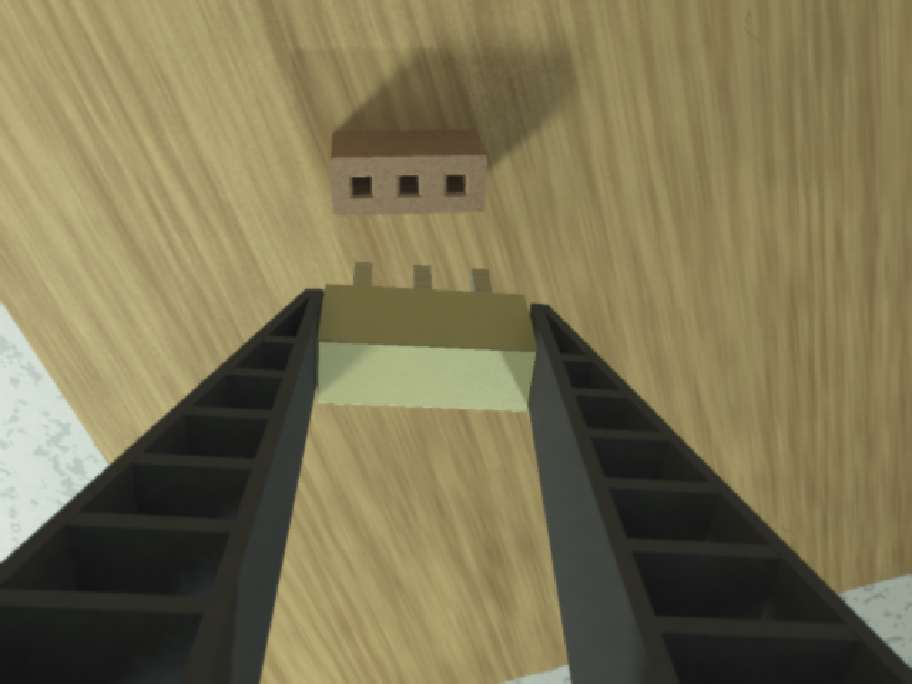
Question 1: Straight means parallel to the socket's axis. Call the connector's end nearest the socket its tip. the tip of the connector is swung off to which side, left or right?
right
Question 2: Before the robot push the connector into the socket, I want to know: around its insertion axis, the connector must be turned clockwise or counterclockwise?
Counterclockwise
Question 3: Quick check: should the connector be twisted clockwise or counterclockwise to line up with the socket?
counterclockwise
